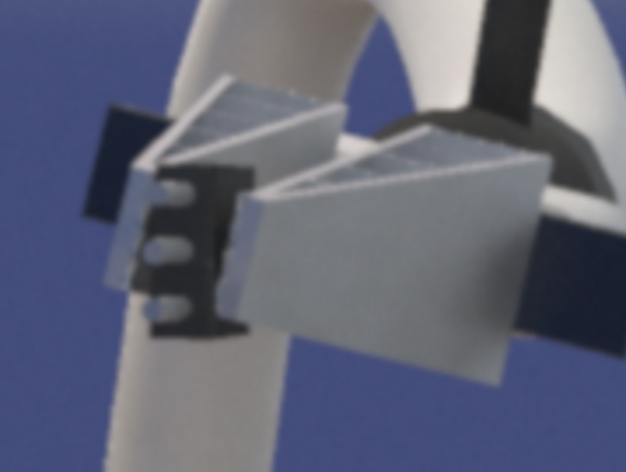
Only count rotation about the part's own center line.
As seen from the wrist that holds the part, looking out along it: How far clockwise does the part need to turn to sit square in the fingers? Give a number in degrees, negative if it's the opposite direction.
-13
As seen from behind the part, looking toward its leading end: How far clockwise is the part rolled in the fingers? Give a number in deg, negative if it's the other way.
13
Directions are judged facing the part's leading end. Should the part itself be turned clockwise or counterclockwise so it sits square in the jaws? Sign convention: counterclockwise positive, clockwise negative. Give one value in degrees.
-13
